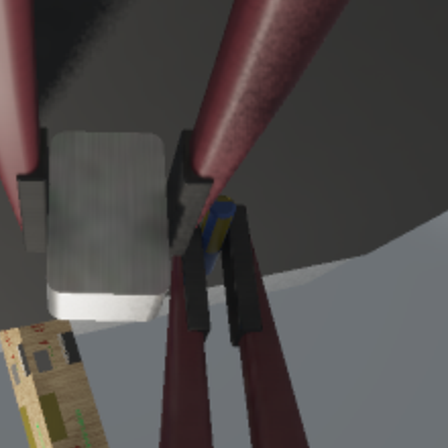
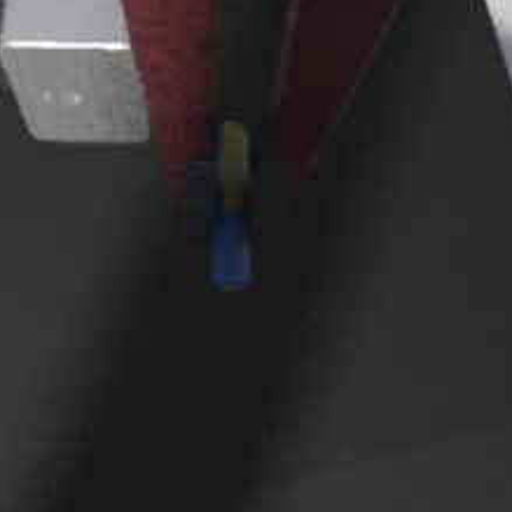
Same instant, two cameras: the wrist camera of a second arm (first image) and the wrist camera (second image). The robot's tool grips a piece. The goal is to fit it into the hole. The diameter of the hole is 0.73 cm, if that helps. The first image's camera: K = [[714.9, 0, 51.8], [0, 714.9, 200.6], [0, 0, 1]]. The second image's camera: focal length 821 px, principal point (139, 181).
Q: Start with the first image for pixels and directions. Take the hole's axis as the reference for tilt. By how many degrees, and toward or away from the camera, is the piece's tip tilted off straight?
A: 4 degrees, away from the camera.
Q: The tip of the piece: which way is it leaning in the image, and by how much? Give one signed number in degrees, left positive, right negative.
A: 2°
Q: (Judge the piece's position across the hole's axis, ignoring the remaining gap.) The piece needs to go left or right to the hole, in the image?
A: Left
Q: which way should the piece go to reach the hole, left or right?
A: left
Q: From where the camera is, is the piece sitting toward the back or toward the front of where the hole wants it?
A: back
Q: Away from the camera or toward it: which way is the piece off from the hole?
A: away
